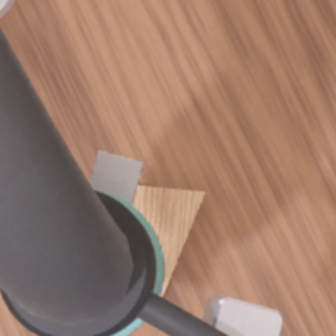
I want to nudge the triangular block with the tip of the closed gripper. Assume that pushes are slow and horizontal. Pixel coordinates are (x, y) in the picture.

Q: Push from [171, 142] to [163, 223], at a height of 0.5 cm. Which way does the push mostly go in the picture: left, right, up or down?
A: down

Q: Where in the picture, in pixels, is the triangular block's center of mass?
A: [163, 231]

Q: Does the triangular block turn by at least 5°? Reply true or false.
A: false
